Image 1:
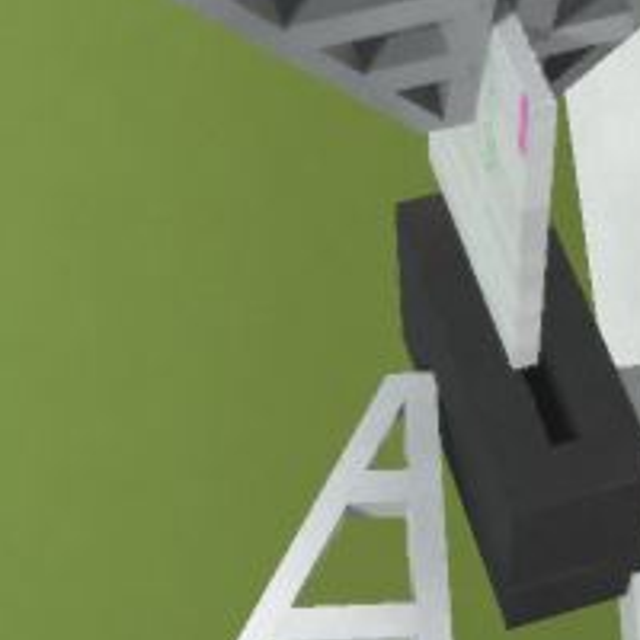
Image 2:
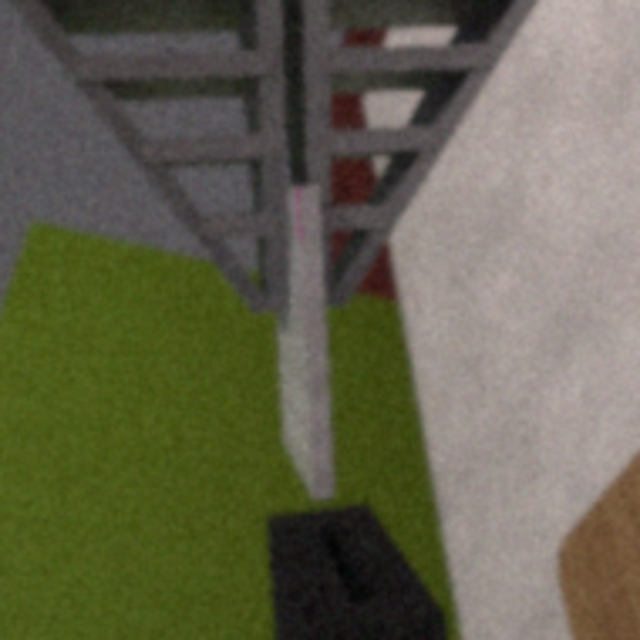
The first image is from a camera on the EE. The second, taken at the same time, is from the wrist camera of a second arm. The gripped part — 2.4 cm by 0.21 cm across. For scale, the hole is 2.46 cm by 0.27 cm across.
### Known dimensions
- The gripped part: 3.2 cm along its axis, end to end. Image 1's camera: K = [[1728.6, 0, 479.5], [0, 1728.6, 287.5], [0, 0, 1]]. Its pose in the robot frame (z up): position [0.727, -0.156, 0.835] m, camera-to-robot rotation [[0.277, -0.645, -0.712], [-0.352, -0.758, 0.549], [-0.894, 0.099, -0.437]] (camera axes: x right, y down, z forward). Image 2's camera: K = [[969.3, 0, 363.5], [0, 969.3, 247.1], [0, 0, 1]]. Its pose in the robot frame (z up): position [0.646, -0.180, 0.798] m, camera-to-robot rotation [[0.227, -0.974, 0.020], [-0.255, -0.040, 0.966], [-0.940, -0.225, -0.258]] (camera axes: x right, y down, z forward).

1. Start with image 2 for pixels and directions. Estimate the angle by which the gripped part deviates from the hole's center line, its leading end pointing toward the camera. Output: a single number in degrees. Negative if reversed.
0.0
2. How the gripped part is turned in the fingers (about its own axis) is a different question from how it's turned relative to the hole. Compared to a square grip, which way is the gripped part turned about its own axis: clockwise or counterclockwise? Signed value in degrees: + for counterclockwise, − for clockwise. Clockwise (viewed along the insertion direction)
0.0
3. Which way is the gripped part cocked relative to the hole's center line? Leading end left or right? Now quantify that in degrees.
0.6° left
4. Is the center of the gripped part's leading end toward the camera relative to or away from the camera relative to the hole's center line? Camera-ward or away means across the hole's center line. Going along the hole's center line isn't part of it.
away
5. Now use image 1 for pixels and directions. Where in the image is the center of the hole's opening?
(521, 328)
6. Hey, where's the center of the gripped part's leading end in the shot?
(480, 256)
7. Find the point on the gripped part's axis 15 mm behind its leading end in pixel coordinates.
(483, 141)
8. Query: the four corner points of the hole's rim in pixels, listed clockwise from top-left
(466, 230), (493, 223), (581, 435), (552, 443)
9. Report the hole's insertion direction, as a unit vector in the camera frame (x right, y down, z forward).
[-0.01, 0.59, 0.81]
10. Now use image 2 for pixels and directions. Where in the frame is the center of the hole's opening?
(343, 556)
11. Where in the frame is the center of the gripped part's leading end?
(306, 468)
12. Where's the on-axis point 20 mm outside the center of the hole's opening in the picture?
(333, 382)
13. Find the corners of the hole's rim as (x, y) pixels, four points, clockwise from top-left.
(314, 523), (335, 520), (378, 597), (353, 601)
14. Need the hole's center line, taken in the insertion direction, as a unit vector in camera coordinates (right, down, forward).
[0.06, 1.00, 0.06]
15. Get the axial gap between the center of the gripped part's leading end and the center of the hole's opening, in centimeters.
1.01
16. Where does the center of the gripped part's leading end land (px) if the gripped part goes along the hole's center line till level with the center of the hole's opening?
(311, 555)
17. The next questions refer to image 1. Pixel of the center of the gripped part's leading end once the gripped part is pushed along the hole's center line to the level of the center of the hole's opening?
(479, 323)
